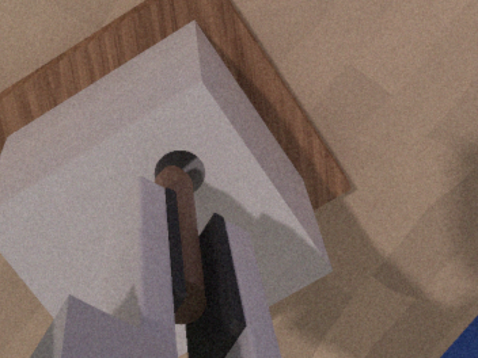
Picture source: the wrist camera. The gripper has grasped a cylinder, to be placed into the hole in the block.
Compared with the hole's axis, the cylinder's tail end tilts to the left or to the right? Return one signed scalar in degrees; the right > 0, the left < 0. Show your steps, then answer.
Leading end at (172, 176)
10 mm back along its center line: (173, 197)
If it were straight, that would be at (172, 198)
The difference has a component of 1.0 px to the right
At about 4.9 px/mm, that's 1.0 / 4.9 = 0.2 mm
Its tail end leans asin(0.2 / 10) = 1° that way, so its leading end points to the left
Final answer: 1
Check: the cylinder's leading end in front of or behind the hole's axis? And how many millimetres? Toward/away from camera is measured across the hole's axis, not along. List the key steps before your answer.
Leading end at (172, 176), hole at (179, 173)
Gap along the axis ≈ 0.2 mm
Pushed straight in, it lands at (172, 176)
Its miss has a component of 2.3 px away from the viewer
Scale that way ≈ 4.2 px/mm
Offset = 2.3 / 4.2 = 0.5 mm
Final answer: 0.5 mm behind
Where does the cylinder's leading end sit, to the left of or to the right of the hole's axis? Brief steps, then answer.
Leading end at (172, 176), hole at (179, 173)
Gap along the axis ≈ 0.2 mm
Pushed straight in, it lands at (172, 176)
Its miss has a component of 7.6 px to the left
Scale that way ≈ 4.65 px/mm
Offset = 7.6 / 4.65 = 1.6 mm
Final answer: left
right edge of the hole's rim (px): (205, 172)
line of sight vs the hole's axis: 26°
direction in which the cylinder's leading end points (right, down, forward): [-0.02, -0.28, 0.96]
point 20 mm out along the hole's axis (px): (181, 219)
